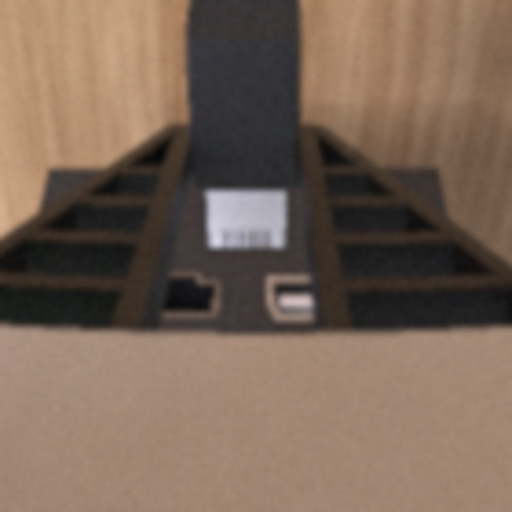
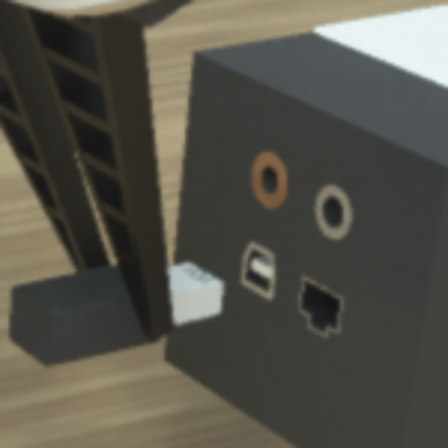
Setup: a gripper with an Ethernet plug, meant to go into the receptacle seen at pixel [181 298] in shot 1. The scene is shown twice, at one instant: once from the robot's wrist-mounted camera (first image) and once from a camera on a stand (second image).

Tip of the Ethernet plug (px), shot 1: (247, 233)
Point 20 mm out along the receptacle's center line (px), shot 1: (173, 219)
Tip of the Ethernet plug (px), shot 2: (205, 287)
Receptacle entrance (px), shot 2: (320, 304)
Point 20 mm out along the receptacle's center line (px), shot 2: (240, 322)
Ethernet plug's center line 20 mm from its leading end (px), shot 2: (123, 305)
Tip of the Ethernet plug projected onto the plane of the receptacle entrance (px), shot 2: (285, 270)
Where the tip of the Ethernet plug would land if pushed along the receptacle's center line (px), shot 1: (248, 312)
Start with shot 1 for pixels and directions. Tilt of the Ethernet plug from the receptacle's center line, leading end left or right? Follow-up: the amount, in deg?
0°
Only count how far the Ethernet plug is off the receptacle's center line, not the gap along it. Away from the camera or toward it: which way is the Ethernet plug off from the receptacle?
toward
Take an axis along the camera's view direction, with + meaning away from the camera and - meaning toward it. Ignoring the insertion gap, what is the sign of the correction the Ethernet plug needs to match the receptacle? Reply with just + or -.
+
